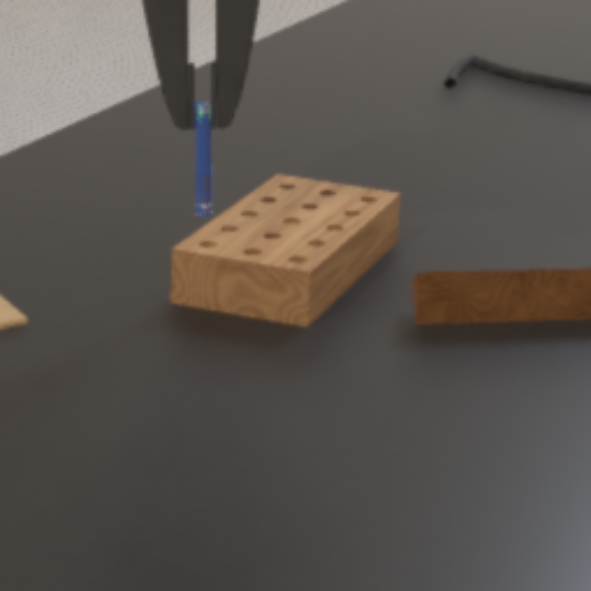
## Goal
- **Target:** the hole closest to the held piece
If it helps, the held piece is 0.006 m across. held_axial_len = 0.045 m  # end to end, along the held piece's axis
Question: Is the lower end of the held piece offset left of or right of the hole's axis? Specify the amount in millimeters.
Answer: Left, 1.9 mm
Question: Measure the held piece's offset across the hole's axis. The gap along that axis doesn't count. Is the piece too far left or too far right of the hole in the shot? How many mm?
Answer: Left, 1.9 mm
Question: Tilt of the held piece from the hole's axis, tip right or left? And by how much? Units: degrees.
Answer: Right, 3°
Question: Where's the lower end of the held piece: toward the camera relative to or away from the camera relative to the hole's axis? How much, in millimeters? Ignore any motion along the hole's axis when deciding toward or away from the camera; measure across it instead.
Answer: Can't tell exactly from this view: probably between 0.0 mm and 11.0 mm away. A closer look or another angle would help.
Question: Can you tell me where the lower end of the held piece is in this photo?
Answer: (204, 213)
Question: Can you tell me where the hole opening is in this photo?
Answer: (208, 244)
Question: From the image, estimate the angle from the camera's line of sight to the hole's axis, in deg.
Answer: 69°
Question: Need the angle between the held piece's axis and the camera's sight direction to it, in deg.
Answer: 70°
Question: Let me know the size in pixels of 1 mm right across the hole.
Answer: 2.6
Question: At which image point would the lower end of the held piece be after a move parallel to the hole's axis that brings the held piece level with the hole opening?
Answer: (203, 241)
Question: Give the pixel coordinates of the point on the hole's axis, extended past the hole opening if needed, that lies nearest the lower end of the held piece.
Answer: (209, 216)
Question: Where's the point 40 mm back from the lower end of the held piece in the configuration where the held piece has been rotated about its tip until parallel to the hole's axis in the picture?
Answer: (207, 115)
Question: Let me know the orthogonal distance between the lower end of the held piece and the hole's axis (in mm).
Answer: 3.6 mm
